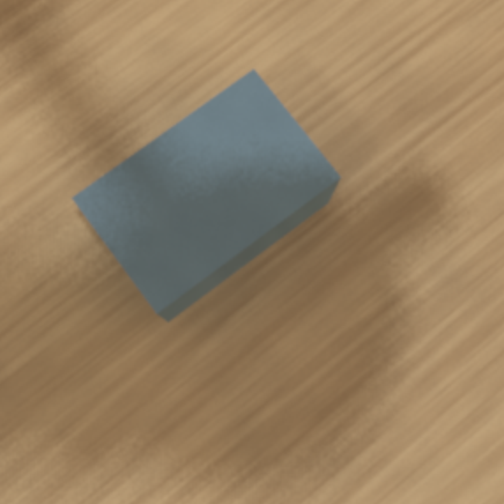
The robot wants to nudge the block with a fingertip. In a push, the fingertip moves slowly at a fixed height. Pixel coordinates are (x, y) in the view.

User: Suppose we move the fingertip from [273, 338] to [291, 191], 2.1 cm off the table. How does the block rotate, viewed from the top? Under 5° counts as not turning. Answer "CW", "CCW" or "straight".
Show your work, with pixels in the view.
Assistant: In the view, it goes mostly up.
The center of mass is at [209, 200]. Projected to the push's height, it's at [208, 194].
The push's line passes right of the center of mass.
Pushing up, right of the center of mass, turns it counterclockwise.
Answer: CCW
